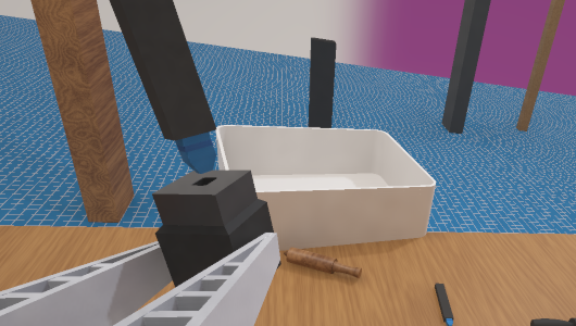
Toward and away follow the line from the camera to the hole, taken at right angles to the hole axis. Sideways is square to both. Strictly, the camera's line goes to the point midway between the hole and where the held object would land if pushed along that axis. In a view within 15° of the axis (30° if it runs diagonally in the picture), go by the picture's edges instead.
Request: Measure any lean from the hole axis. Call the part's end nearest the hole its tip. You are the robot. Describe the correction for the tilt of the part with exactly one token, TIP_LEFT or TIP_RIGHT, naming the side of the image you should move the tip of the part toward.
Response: TIP_LEFT

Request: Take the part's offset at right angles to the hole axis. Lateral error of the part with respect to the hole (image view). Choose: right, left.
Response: Right

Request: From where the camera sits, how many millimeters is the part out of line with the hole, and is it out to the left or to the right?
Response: 0.6 mm, to the right

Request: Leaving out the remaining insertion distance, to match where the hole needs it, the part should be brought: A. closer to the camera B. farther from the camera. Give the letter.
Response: B

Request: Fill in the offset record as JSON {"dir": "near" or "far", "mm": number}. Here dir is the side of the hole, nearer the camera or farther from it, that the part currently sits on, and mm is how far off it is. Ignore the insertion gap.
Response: {"dir": "near", "mm": 28.9}
